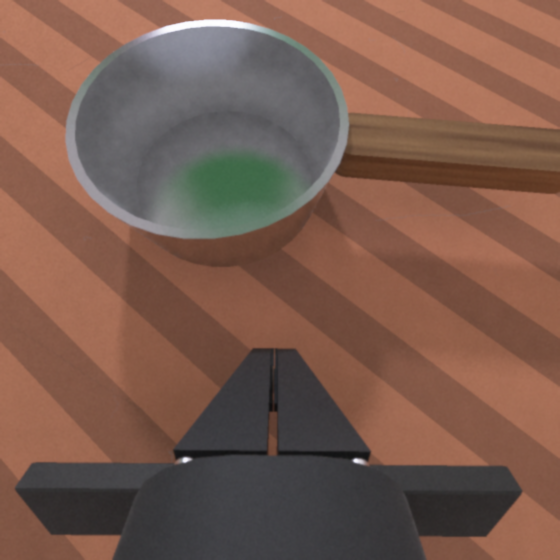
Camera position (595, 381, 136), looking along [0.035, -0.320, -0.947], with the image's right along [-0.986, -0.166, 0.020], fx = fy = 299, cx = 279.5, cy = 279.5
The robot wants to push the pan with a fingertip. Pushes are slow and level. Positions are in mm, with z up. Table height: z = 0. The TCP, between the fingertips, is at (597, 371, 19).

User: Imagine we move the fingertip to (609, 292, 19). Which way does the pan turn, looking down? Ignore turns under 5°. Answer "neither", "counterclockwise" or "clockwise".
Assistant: counterclockwise

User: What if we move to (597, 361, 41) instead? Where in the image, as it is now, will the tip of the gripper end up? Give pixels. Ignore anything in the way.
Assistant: (279, 316)

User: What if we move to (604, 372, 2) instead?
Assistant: (258, 356)

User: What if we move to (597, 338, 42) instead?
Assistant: (289, 249)
